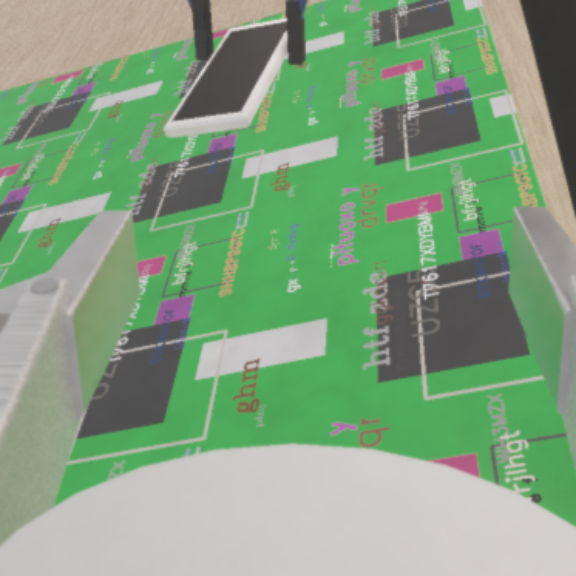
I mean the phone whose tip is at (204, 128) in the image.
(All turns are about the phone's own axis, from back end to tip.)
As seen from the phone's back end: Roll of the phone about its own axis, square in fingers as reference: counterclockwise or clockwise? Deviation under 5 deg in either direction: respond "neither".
clockwise
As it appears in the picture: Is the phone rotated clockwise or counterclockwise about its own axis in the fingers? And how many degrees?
13 deg counterclockwise
